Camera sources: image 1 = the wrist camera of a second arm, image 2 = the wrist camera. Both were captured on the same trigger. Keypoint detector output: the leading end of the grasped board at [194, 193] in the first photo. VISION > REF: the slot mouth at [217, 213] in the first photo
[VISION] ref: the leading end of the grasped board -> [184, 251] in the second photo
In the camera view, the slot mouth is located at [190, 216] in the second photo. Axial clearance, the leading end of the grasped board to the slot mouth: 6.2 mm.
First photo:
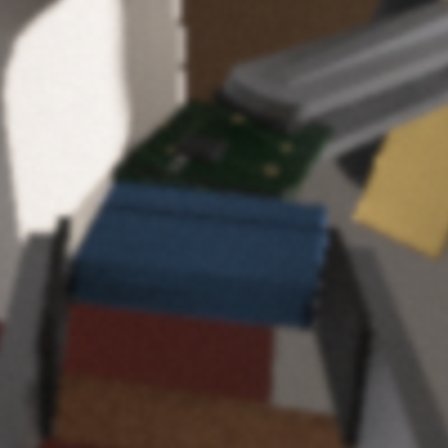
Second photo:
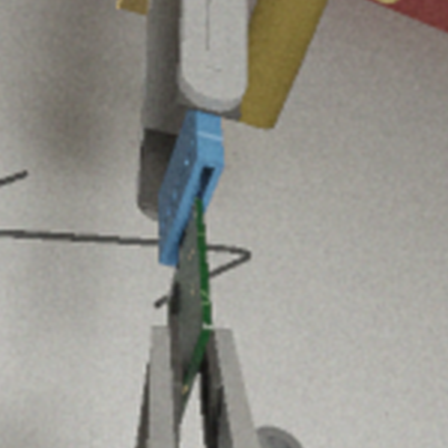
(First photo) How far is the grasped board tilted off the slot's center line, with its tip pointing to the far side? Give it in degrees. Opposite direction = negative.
0
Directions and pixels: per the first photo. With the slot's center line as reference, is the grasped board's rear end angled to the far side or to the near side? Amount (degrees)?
0°
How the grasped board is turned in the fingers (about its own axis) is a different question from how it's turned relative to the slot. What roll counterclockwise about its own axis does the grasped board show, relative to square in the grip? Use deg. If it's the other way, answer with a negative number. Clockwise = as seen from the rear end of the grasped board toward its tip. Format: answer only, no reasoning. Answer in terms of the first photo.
-11
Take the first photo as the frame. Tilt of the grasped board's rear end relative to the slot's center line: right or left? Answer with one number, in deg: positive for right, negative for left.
+8
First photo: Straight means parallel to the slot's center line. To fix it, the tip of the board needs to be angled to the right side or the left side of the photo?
It needs to be angled to the right side.
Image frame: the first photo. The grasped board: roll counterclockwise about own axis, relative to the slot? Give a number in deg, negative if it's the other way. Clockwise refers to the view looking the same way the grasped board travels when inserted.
+3
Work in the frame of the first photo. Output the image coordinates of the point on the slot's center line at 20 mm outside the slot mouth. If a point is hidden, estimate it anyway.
[235, 158]
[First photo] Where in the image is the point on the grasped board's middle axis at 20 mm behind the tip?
[232, 149]
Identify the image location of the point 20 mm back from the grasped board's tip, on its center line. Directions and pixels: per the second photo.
[186, 315]
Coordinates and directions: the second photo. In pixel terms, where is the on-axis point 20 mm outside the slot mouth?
[192, 287]
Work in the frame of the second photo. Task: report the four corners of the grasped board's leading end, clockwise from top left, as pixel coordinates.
[194, 198], [203, 199], [174, 300], [166, 298]
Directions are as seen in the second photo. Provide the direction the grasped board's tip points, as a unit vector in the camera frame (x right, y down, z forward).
[0.00, -0.63, 0.78]
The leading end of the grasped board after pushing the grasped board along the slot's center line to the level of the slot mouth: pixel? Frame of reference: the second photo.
[183, 230]
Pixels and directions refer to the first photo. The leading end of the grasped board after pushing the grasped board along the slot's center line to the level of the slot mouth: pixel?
[187, 212]
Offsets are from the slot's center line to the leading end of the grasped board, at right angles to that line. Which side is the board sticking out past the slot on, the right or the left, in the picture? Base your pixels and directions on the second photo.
left
